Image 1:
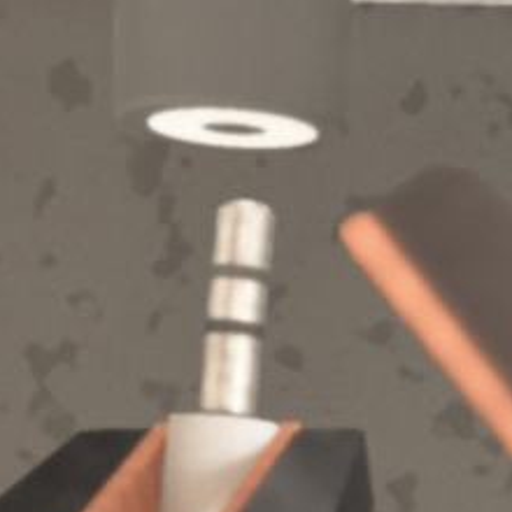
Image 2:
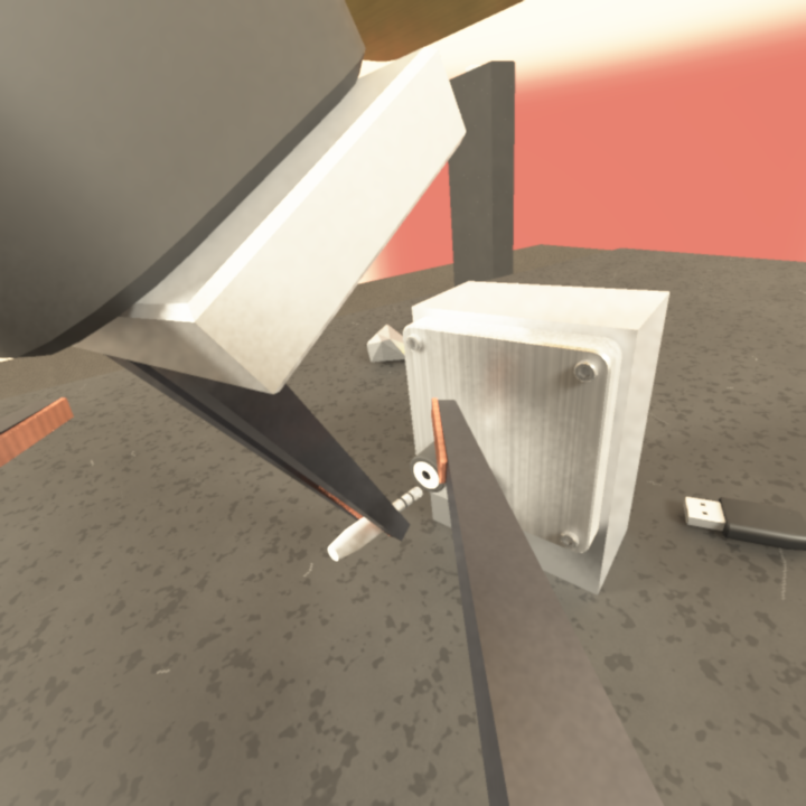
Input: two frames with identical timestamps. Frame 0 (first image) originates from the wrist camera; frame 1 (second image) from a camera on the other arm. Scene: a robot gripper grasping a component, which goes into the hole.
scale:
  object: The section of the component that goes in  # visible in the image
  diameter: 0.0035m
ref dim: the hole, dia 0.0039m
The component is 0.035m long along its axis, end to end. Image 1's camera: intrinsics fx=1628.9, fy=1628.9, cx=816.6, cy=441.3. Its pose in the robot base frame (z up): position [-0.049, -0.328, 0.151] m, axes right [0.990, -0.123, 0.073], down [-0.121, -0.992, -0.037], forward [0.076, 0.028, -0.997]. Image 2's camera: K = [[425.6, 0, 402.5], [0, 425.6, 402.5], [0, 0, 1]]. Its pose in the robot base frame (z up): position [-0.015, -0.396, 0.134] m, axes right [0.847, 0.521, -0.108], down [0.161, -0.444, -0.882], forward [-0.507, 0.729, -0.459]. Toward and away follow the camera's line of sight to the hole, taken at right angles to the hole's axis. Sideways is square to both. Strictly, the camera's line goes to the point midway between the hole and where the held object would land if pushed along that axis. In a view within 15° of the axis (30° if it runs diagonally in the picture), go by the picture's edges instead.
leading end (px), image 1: [248, 205]
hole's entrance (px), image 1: [234, 128]
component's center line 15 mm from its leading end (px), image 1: [223, 436]
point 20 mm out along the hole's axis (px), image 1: [229, 450]
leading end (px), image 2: [419, 490]
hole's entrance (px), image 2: [426, 475]
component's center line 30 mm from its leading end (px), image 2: [348, 542]
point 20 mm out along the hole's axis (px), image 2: [386, 511]
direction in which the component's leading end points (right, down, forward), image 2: [0.68, -0.34, 0.65]
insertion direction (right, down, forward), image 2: [0.62, -0.42, 0.66]
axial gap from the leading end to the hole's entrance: 4.1 mm
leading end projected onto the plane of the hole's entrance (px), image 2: [426, 484]
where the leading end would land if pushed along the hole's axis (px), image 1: [248, 141]
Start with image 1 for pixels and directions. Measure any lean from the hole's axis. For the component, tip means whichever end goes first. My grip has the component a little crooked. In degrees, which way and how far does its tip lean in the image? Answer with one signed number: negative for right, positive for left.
-5°
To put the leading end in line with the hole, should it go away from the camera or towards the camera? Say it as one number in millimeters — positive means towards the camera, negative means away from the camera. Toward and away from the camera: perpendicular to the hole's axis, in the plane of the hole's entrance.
+3.5
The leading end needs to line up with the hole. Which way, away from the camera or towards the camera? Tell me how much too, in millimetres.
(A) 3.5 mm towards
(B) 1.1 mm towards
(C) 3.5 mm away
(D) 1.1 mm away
A
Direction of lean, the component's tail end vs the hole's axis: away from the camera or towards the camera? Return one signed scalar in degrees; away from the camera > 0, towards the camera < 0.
-3
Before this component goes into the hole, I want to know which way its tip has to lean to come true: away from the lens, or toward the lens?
Toward the lens
